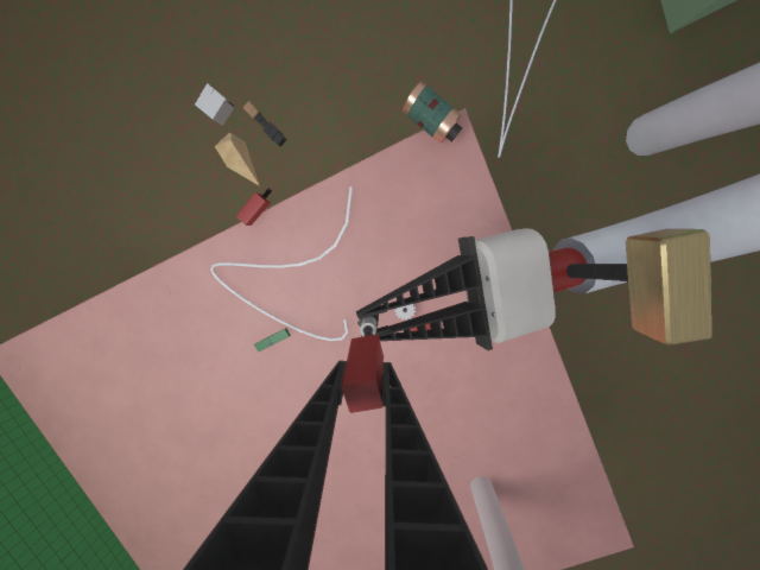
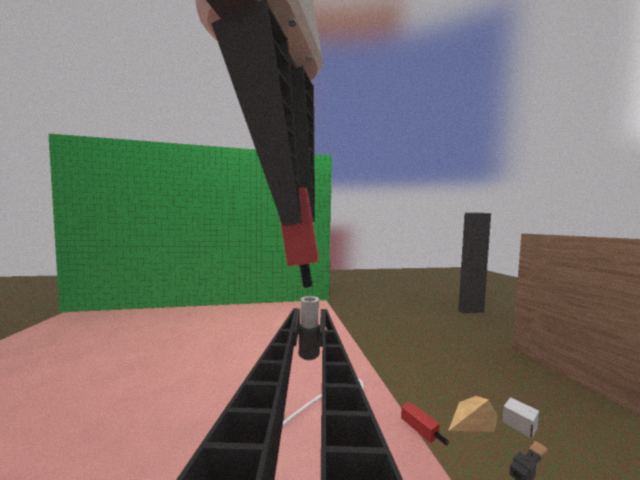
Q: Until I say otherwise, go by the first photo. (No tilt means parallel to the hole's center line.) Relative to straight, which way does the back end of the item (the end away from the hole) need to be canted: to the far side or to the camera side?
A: Camera side
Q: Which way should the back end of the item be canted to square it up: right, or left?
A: It should be canted left.
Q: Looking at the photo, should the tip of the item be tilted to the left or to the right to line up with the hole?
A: To the right.
